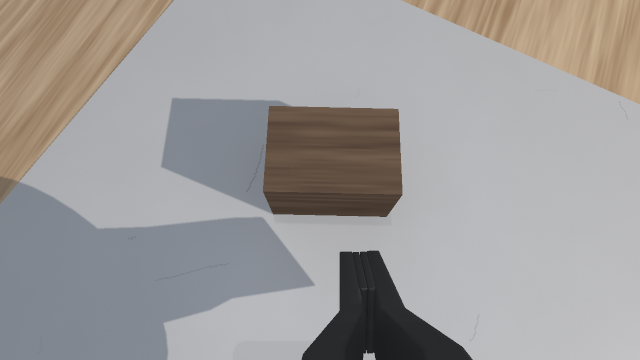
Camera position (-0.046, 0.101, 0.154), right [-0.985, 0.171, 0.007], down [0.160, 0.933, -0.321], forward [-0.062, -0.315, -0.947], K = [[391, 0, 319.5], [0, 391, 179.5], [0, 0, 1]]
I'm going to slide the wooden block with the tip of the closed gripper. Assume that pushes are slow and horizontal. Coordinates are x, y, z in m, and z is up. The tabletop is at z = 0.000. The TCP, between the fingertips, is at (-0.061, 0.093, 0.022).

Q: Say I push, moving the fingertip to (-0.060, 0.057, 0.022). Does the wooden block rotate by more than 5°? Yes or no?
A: No
